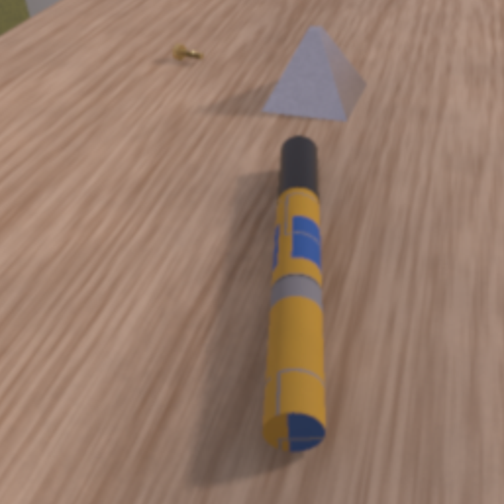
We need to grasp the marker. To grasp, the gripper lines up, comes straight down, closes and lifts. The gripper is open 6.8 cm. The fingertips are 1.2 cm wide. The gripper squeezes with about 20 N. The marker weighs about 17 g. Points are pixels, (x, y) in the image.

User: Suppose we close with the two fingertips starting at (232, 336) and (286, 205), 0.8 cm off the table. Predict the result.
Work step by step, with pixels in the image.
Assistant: Way in: a finger hits the marker at (297, 188).
Answer: A finger hits the marker on the way in.
